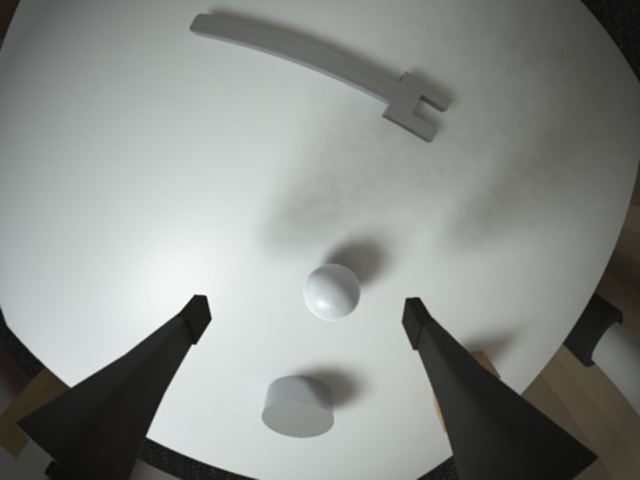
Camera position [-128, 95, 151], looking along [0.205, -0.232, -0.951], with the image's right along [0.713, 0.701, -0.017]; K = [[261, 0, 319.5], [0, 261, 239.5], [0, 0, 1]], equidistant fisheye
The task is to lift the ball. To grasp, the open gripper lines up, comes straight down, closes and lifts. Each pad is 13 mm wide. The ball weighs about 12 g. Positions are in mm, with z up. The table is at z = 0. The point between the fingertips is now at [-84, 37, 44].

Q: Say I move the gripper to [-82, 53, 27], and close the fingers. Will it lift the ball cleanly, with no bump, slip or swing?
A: No.

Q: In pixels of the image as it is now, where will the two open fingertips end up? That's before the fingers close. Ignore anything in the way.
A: [238, 278] and [419, 278]

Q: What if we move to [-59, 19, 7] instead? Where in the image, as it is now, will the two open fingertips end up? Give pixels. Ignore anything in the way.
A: [244, 316] and [389, 317]

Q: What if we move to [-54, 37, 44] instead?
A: [253, 342] and [433, 339]

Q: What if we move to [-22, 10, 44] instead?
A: [269, 390] and [423, 386]

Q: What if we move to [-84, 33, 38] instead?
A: [209, 306] and [394, 310]
